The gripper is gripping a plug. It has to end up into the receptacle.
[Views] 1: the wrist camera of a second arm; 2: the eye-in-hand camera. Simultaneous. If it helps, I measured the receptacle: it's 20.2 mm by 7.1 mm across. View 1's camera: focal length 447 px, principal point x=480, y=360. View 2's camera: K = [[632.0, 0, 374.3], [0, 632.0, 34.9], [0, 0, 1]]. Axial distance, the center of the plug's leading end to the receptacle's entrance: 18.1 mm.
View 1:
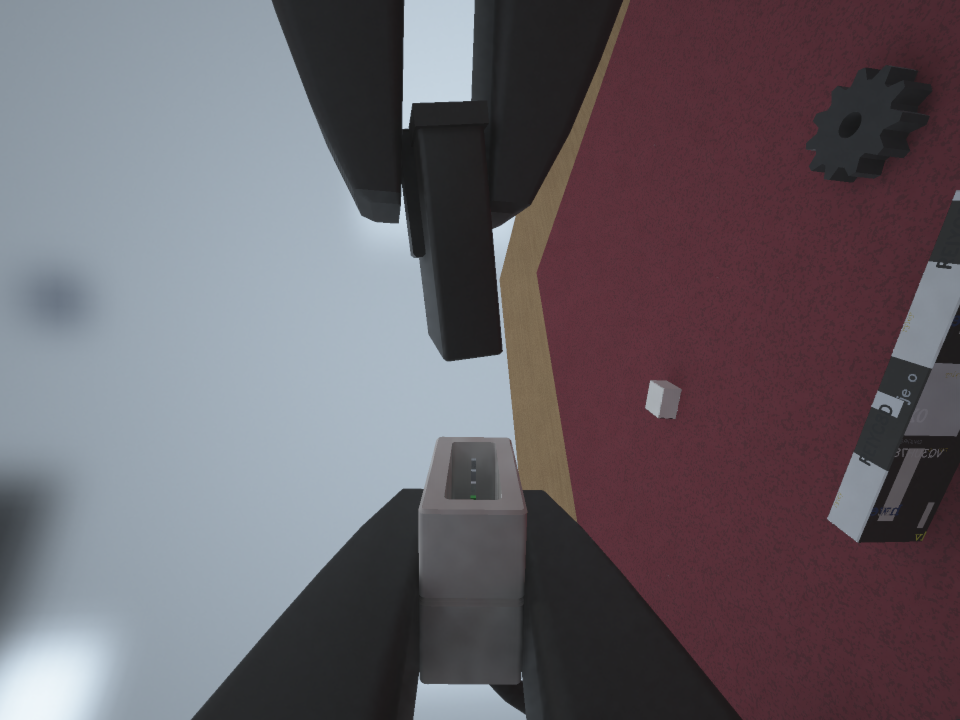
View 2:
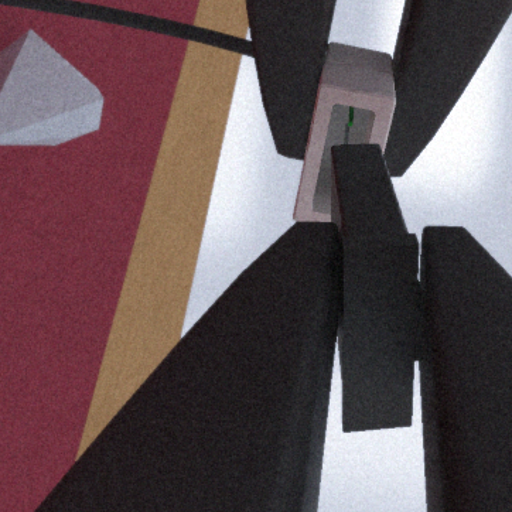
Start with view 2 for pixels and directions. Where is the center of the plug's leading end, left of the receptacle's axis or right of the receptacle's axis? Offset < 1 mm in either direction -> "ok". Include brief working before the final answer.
Leading end at x=354, y=209, receptacle at x=342, y=162
Gap along the axis ≈ 18.1 mm
Pushed straight in, it lands at x=357, y=149
Its miss has a component of 14.0 px right
Scale that way ≈ 6.07 px/mm
Offset = 14.0 / 6.07 = 2.3 mm
=> Right

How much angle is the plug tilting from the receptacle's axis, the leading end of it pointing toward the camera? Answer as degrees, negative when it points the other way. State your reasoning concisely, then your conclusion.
Leading end at x=354, y=209
20 mm back along its center line: x=373, y=306
If it were straight, that would be at x=350, y=313
The difference has a component of 6.7 px toward the camera
At about 7.83 px/mm, that's 6.7 / 7.83 = 0.9 mm
Its tail end leans asin(0.9 / 20) = 3° that way, so its leading end points away from the camera
=> -3

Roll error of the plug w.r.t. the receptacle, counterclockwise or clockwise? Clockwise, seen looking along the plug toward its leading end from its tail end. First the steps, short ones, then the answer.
Across its leading end, its midline runs from x=330, y=211 to x=379, y=208
Matched to the receptacle, that would run from x=330, y=207 to x=378, y=212
So it's rolled about 11° counterclockwise
=> Counterclockwise

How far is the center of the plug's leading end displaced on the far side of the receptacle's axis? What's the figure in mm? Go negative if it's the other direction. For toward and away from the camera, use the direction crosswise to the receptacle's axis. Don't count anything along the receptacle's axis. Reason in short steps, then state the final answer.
View 2: leading end at x=354, y=209, receptacle at x=342, y=162
View 1: leading end at x=460, y=343, receptacle at x=473, y=466
Let g be the gap along the axis, d the offset away from view 2's camera, and s the offset to the right in view 2
s ≈ 2.3 mm
In view 2 it looks 6.2 mm out along the axis: 0.47 g + 0.88 d - 0.02 s = 6.2
In view 1 it looks 15.5 mm out along the axis: 0.92 g + 0.38 d - 0.05 s = 15.5
Solving: g = 18.0 mm, d = -2.5 mm
=> -2.5

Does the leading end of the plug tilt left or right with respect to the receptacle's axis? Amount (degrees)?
Left, 7°

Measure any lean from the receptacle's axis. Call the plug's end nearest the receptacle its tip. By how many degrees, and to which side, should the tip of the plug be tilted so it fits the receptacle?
7° to the right
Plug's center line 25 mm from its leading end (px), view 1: x=438, y=136
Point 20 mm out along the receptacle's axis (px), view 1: x=475, y=326
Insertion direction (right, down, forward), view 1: [-0.02, 0.99, 0.16]
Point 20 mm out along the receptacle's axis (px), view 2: x=336, y=233
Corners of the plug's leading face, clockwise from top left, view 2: x=330, y=144, x=380, y=142, x=377, y=271, x=330, y=274
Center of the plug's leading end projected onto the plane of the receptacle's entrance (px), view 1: x=459, y=474

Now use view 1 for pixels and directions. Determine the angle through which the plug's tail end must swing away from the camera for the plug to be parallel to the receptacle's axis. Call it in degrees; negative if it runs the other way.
3

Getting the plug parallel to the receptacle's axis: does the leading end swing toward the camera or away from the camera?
Toward
